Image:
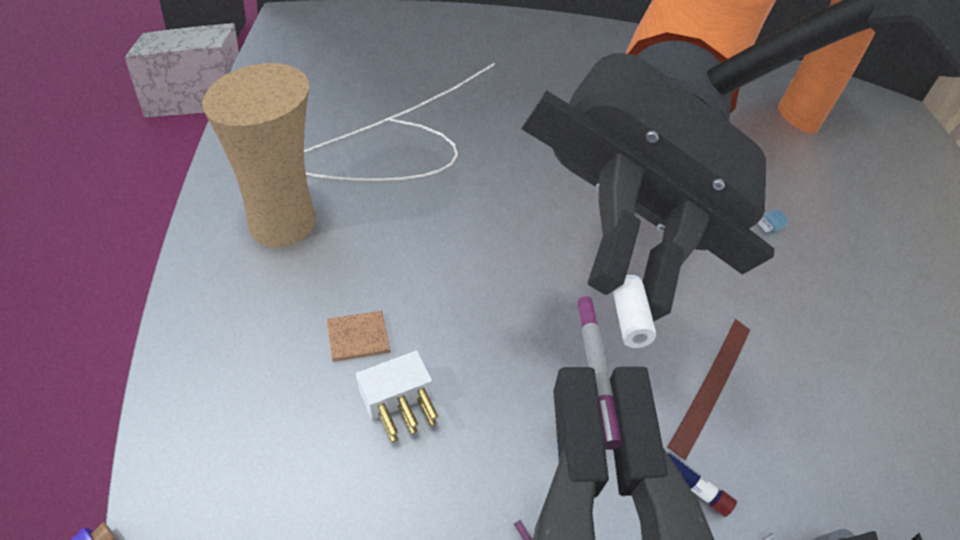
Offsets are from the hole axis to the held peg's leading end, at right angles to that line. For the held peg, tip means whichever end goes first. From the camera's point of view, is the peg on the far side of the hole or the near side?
The near side
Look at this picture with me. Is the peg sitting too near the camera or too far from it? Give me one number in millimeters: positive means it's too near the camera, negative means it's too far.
+27 mm
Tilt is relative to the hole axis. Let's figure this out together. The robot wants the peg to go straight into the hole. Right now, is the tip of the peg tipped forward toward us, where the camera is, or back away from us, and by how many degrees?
Back away from us, 5 degrees.
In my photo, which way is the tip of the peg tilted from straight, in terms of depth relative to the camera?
Away from the camera
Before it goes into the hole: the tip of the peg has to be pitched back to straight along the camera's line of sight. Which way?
Toward the lens
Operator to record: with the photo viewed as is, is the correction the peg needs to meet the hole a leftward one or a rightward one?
Rightward
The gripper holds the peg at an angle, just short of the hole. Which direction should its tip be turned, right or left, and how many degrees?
Right, 2 degrees
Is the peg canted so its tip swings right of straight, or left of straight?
Left
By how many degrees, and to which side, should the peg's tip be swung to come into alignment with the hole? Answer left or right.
2 degrees, right
